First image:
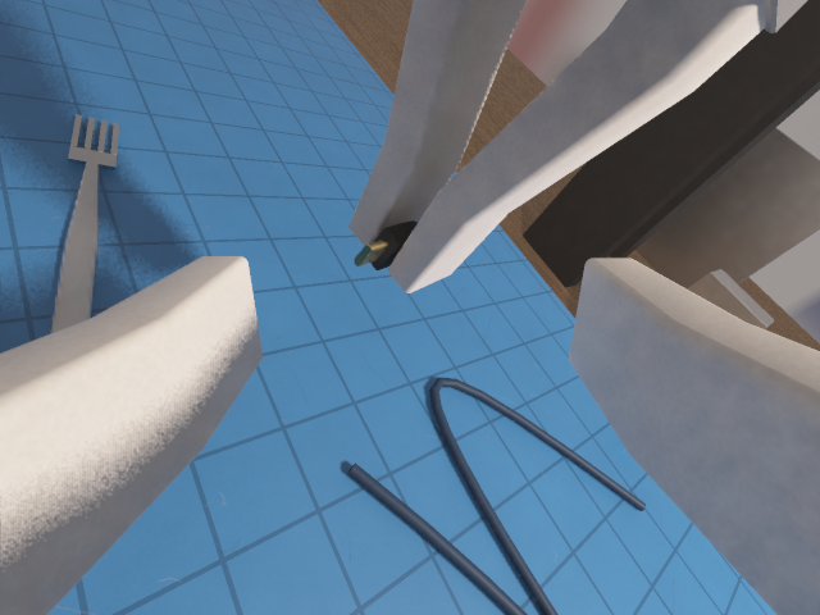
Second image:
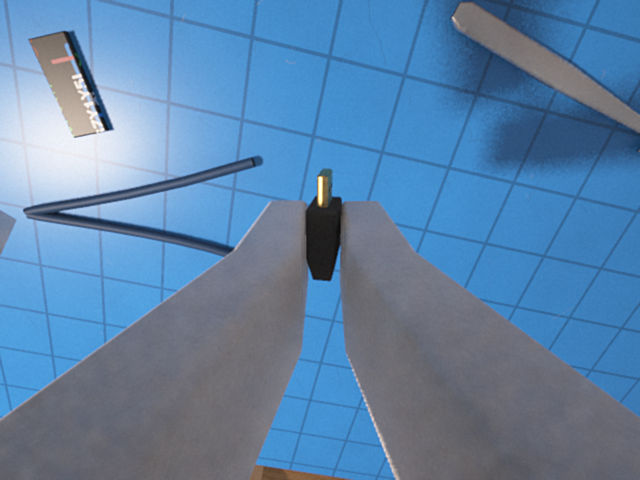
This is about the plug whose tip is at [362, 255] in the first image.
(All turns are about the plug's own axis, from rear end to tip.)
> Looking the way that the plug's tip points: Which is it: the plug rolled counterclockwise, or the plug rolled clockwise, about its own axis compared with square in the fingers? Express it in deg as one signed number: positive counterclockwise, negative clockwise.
9

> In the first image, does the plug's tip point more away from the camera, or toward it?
toward
